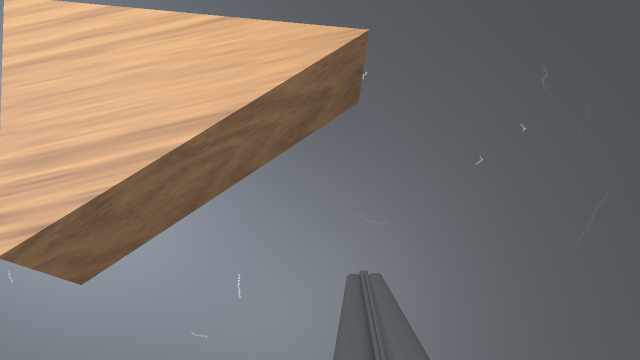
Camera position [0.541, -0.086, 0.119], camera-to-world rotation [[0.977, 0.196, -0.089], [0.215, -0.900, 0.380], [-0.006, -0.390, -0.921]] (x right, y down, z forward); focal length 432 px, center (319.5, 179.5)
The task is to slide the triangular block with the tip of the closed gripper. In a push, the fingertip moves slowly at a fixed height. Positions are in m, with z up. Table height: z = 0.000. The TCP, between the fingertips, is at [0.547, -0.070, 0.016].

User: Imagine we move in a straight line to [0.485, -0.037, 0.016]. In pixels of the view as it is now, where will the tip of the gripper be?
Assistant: [163, 124]

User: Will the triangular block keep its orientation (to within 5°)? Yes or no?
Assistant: Yes
